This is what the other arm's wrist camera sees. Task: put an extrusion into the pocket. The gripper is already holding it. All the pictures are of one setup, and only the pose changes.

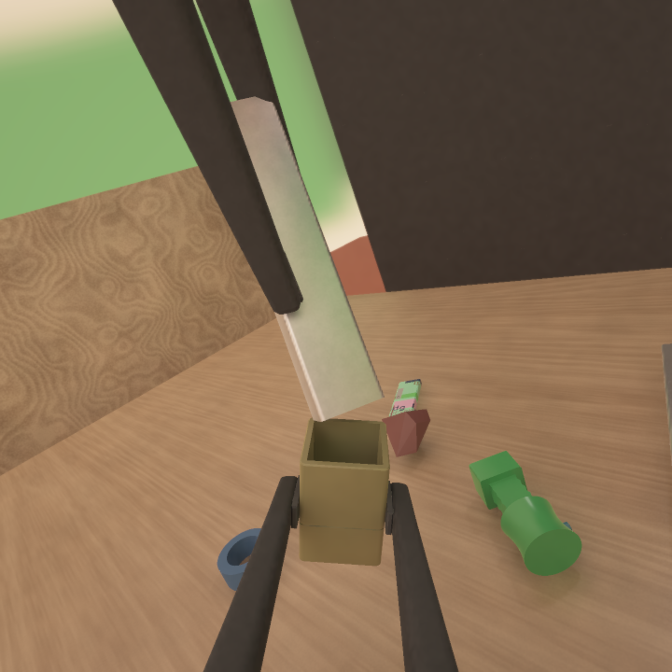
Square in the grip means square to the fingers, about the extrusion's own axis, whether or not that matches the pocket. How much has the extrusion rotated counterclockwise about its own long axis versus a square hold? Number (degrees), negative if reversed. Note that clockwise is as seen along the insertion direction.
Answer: +31
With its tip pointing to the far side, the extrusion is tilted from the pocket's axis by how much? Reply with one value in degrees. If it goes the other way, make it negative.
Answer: -26
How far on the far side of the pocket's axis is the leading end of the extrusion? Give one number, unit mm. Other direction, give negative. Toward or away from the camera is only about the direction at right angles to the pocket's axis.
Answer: +5.5
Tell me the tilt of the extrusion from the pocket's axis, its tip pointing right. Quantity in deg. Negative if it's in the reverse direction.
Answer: +23
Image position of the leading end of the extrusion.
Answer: (347, 409)
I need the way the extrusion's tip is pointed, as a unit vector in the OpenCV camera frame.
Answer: [0.35, 0.93, -0.08]

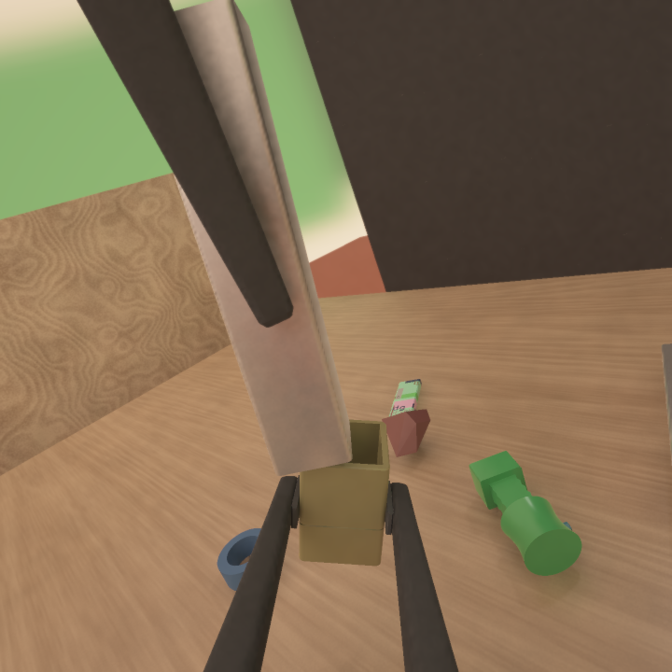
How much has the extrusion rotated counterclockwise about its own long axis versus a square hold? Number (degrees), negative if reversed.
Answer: -13
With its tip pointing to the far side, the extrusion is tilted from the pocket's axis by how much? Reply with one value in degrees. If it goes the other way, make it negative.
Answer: 0
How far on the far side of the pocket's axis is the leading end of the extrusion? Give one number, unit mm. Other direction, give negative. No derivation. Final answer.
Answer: -11.1
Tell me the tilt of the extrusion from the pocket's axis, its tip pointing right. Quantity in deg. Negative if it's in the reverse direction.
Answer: +15
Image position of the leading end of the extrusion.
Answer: (314, 445)
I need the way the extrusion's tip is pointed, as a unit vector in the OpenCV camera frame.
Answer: [0.22, 0.91, 0.36]

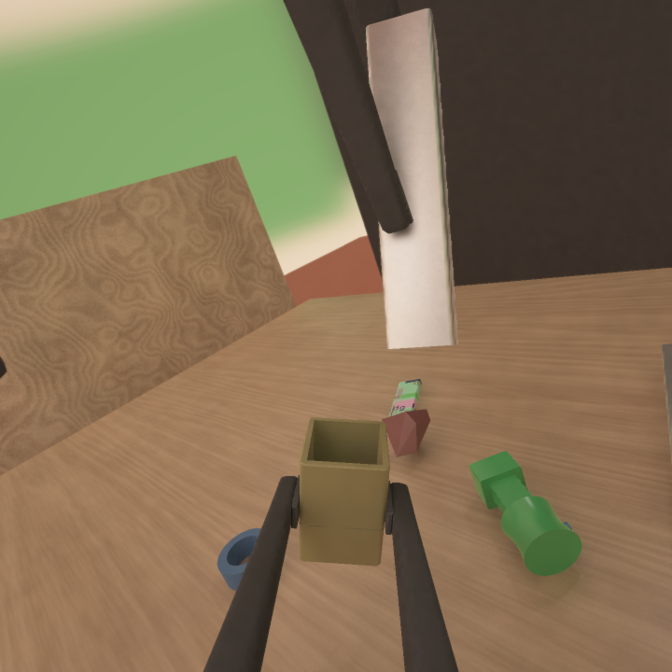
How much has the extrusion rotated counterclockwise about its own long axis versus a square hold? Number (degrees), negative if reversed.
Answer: +13
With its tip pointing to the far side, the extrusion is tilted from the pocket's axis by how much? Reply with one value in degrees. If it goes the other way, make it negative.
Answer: -22
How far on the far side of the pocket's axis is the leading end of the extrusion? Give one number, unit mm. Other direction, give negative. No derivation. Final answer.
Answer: +19.1
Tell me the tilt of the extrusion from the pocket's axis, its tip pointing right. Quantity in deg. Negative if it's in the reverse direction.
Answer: +9
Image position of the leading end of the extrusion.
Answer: (424, 346)
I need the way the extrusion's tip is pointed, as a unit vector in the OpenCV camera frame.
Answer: [0.06, 1.00, -0.02]

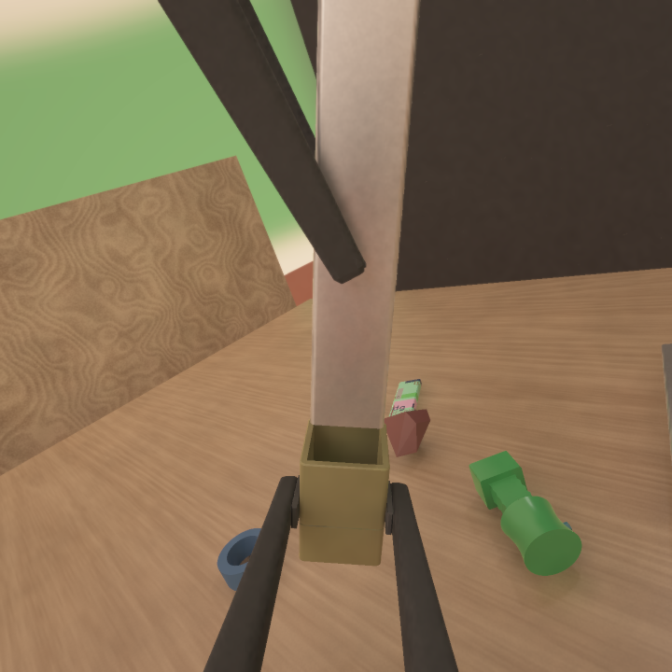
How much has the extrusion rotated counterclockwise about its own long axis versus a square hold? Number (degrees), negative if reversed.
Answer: 0
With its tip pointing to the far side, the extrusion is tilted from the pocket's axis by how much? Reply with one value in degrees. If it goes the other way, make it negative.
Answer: 0
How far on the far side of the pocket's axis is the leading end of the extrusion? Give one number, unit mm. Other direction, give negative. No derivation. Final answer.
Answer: 0.0
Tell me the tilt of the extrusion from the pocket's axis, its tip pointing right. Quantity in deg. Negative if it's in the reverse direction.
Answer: 0
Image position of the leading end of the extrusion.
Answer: (347, 408)
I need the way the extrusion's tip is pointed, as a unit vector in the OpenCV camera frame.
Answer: [-0.04, 0.93, 0.36]

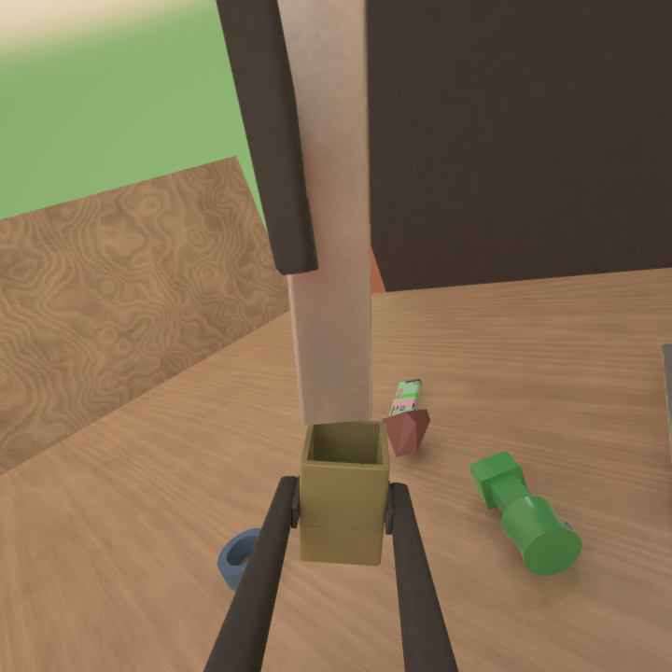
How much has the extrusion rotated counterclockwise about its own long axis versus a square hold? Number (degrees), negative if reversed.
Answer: +22
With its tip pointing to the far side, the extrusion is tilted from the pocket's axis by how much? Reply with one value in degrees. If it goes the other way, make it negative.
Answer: +5
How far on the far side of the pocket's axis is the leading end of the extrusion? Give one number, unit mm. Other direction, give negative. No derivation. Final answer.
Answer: +3.2
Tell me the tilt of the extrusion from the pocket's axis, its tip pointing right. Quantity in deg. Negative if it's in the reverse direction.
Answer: +5
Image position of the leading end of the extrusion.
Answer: (334, 402)
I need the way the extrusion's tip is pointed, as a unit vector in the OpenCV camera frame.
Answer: [0.04, 0.89, 0.45]

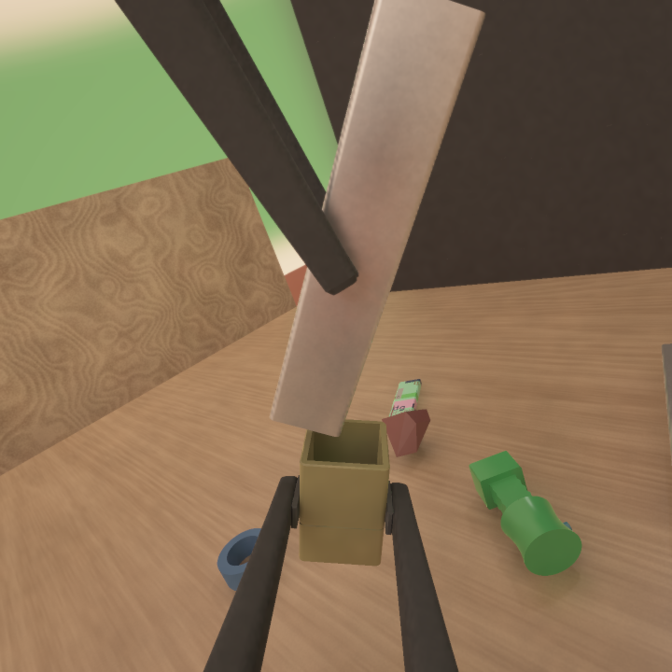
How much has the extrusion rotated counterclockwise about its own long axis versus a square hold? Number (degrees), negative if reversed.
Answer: +1
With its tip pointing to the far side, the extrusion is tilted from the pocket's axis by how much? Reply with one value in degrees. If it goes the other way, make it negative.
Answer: +5
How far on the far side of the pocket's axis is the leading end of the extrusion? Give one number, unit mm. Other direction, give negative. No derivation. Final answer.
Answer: +0.2
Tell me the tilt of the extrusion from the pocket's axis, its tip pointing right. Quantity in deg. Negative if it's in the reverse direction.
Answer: -13
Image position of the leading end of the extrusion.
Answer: (308, 407)
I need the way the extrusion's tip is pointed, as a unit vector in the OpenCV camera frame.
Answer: [-0.27, 0.86, 0.43]

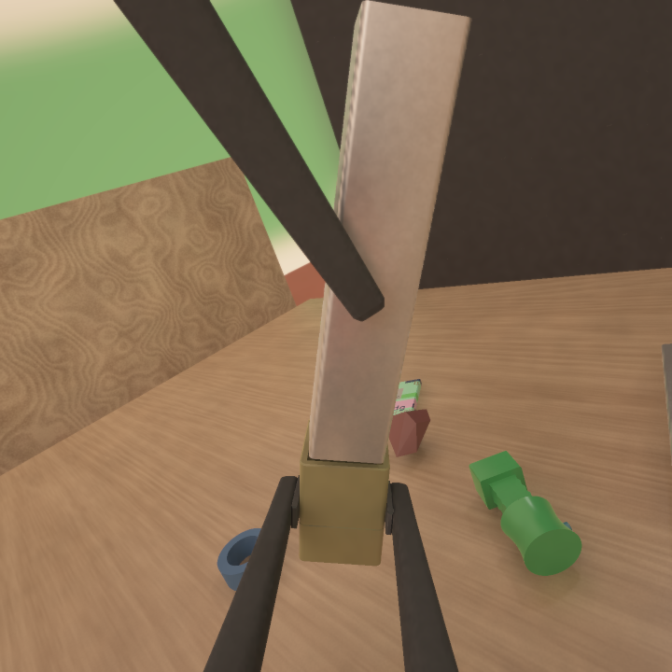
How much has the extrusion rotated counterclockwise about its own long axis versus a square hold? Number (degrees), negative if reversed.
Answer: 0
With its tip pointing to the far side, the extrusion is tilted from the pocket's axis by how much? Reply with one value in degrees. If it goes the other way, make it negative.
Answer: +2
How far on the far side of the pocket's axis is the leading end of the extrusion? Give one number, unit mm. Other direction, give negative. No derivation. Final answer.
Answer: -6.6
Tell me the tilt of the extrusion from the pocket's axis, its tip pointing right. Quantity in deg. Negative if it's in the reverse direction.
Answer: -5
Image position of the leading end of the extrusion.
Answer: (344, 438)
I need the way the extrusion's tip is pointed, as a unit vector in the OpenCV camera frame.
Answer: [-0.12, 0.91, 0.39]

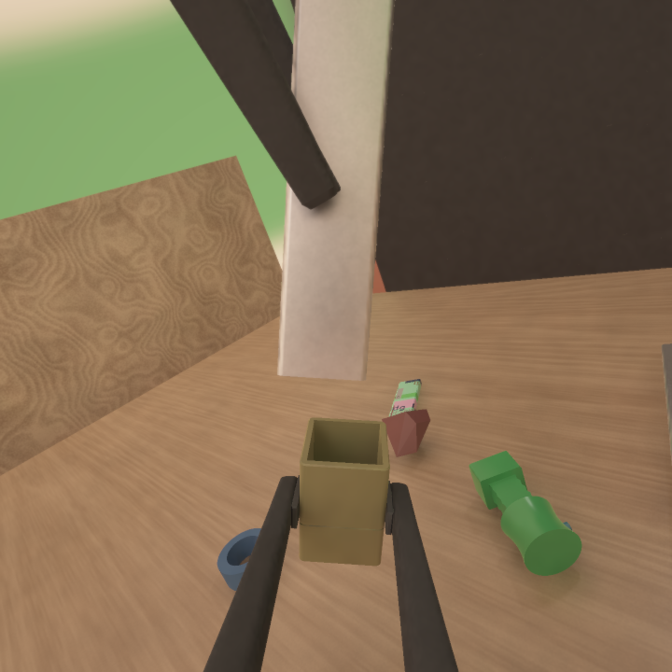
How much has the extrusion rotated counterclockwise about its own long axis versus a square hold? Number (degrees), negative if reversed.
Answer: +5
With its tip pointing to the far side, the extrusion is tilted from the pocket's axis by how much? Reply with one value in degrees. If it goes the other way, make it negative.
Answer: -14
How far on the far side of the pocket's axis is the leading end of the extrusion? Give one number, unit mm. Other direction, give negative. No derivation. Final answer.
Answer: -15.0
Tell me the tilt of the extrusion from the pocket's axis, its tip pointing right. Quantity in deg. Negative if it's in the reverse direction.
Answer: -1
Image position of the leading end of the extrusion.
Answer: (322, 369)
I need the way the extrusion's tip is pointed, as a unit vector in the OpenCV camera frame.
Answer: [-0.07, 0.99, 0.13]
